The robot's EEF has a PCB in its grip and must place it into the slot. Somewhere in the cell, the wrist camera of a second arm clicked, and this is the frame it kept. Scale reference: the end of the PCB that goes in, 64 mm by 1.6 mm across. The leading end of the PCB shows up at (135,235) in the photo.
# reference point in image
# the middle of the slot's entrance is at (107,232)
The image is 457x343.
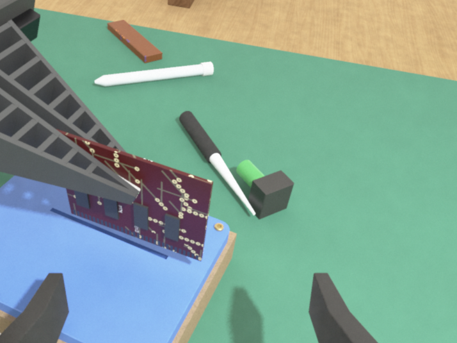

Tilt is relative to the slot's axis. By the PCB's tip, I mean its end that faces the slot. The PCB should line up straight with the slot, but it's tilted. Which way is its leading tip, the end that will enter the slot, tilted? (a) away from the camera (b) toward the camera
a
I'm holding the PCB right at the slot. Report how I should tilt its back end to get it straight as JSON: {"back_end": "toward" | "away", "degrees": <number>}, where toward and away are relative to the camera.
{"back_end": "away", "degrees": 4}
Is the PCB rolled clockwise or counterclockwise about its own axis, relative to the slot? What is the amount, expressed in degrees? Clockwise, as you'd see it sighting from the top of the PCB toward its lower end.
Counterclockwise, 4°
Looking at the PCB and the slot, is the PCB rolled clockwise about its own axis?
No
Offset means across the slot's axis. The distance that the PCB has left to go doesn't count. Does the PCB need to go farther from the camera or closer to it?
Farther from the camera, by 12.6 mm.
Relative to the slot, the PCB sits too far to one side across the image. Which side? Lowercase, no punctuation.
right
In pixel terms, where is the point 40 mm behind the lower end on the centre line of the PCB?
(131,173)
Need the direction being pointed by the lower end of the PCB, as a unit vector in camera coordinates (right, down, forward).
[-0.08, 0.64, 0.76]
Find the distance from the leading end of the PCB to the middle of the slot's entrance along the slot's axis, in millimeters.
10.7 mm
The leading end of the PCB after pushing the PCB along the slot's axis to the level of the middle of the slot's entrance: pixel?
(135,250)
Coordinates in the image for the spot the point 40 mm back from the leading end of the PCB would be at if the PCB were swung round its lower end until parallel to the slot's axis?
(132,168)
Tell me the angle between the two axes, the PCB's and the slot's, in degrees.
4°
